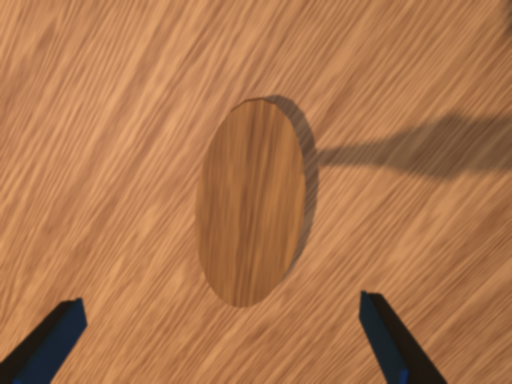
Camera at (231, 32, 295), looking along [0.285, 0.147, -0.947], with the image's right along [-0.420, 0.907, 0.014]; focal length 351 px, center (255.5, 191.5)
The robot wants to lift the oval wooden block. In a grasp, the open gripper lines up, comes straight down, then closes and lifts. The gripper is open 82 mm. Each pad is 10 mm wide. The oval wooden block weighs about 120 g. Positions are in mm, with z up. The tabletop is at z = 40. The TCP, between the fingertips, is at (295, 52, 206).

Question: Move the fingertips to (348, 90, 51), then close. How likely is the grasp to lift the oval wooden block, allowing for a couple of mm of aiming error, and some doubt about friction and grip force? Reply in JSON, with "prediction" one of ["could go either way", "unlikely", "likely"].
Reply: {"prediction": "could go either way"}

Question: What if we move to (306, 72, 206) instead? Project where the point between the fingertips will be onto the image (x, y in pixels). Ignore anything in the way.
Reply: (266, 356)

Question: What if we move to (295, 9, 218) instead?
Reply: (55, 278)
